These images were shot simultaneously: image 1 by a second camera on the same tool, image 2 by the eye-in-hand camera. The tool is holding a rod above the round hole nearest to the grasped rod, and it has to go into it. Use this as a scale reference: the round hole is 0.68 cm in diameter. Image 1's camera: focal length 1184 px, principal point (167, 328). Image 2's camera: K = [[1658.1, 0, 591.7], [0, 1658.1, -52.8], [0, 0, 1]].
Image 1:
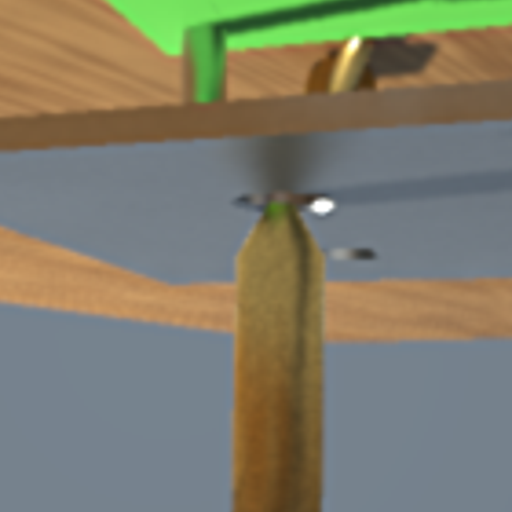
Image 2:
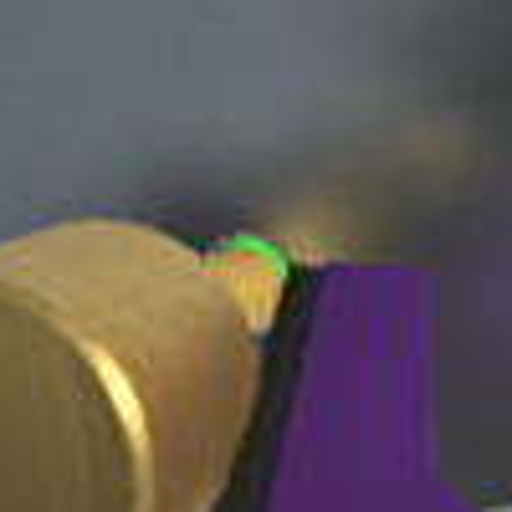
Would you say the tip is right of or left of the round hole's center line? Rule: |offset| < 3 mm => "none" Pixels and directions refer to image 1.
none
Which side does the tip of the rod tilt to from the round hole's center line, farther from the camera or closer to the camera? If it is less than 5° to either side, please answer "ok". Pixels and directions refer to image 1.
ok
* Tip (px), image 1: (281, 205)
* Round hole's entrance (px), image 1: (284, 203)
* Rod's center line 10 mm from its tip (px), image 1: (279, 346)
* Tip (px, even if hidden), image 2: (246, 285)
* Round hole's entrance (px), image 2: (244, 285)
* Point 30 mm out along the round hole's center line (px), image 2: (135, 357)
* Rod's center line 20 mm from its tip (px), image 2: (181, 329)
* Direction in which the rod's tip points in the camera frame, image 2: [-0.01, 0.07, 1.00]
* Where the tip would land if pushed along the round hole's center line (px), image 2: (247, 285)
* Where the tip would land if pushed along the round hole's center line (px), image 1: (281, 203)
